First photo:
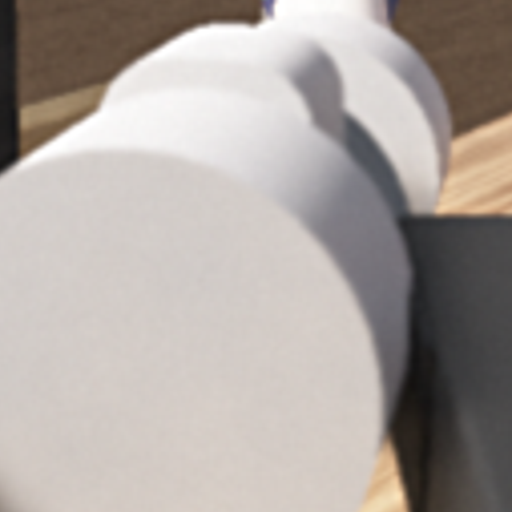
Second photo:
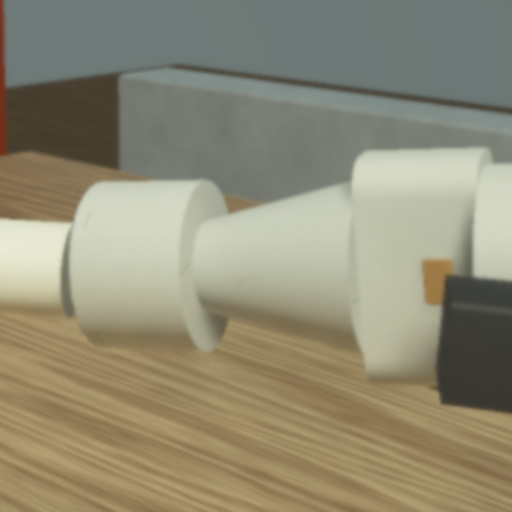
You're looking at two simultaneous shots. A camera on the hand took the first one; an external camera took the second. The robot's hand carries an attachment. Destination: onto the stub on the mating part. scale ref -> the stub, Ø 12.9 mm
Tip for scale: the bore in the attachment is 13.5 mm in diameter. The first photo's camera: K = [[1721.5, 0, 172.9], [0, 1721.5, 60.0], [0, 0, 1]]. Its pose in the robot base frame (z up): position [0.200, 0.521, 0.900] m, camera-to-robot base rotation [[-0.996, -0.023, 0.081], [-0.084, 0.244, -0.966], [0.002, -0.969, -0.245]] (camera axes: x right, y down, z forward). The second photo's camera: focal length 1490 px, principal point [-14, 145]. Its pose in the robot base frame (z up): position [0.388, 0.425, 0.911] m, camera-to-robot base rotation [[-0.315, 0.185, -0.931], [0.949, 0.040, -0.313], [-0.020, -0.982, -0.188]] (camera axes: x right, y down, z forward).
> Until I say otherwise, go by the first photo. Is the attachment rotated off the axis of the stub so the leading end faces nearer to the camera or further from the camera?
further
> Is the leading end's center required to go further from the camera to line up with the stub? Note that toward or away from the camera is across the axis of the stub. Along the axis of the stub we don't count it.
yes
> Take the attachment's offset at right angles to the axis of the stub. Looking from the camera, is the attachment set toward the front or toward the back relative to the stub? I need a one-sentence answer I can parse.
It is set toward the front.
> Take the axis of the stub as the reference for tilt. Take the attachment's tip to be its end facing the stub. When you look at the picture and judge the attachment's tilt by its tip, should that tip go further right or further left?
The tip should go further left.
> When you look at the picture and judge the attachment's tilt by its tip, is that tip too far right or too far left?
The tip is too far right.
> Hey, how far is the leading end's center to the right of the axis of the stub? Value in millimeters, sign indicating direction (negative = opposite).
-1.0
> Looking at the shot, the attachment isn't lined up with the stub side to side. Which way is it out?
Left
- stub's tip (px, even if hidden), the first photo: [333, 140]
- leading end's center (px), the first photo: [322, 138]
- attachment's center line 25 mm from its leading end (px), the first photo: [273, 202]
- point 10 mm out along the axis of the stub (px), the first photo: [334, 174]
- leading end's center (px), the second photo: [101, 264]
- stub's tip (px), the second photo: [72, 270]
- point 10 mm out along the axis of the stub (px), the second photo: [145, 275]
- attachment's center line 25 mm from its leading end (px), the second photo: [283, 266]
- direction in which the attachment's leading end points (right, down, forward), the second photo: [-0.89, 0.03, 0.46]
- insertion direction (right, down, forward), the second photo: [-0.95, -0.04, 0.31]
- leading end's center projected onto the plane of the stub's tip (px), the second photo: [70, 262]
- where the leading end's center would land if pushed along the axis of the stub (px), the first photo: [322, 124]
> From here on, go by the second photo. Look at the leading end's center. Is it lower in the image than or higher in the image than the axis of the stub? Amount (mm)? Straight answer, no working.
1.1 mm higher
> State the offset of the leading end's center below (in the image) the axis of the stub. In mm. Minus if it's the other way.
-1.1
